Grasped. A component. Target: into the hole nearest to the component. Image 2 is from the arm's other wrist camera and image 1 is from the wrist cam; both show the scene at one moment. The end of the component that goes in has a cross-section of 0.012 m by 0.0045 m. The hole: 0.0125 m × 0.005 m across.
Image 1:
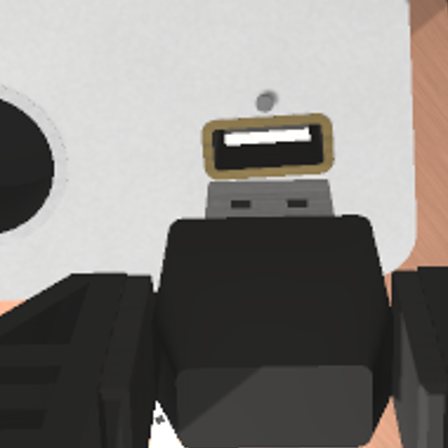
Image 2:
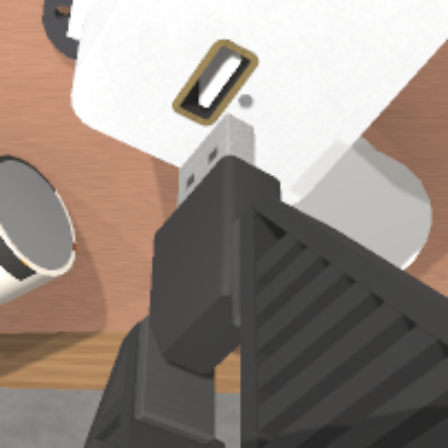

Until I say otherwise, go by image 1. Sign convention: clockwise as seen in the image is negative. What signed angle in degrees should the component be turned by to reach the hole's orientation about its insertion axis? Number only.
3

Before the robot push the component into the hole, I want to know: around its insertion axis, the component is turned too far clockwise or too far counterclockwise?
Too far clockwise

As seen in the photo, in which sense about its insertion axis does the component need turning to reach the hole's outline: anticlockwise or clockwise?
anticlockwise
